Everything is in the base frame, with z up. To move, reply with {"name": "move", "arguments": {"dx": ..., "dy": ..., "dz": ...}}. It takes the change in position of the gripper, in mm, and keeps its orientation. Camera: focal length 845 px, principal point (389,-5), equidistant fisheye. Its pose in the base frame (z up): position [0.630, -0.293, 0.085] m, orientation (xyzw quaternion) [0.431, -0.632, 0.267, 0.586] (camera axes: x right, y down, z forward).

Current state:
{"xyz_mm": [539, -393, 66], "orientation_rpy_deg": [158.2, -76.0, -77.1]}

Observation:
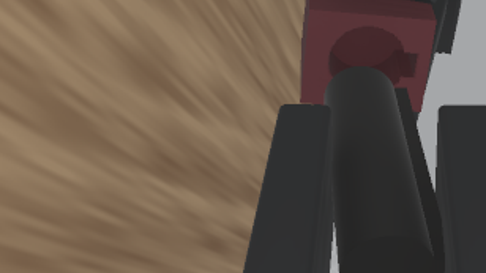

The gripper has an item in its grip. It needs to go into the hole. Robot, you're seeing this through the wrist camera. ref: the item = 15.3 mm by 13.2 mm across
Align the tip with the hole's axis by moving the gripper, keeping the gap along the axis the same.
{"name": "move", "arguments": {"dx": 2, "dy": -1, "dz": 2}}
